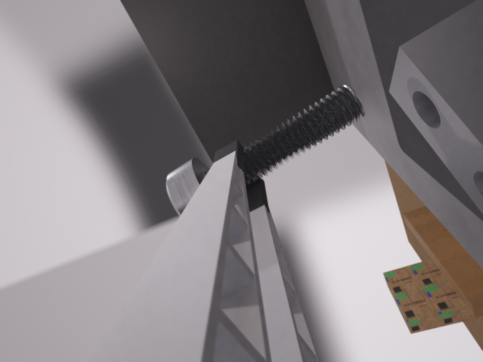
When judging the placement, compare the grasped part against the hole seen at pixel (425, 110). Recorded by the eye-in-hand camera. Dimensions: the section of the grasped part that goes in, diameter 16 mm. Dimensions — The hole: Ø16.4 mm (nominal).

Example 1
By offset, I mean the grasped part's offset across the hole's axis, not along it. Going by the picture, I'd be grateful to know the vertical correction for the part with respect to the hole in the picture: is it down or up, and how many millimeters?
Down, 16.9 mm
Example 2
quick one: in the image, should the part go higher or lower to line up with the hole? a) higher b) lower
b
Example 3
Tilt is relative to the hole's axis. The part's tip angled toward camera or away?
away
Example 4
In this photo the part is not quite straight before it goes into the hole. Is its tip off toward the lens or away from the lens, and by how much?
Away from the lens, 2°
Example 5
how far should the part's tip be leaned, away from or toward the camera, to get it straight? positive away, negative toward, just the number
-2°
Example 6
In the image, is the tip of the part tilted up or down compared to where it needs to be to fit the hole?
up
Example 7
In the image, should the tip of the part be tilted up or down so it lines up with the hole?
down
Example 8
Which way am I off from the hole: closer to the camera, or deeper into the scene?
Closer to the camera.
